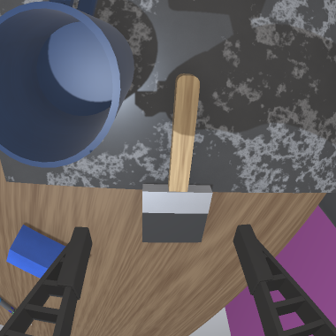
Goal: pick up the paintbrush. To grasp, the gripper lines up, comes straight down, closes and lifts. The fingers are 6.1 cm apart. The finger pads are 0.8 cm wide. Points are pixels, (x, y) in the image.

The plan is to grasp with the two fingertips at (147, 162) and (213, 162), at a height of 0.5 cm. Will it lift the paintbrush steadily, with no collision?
Yes
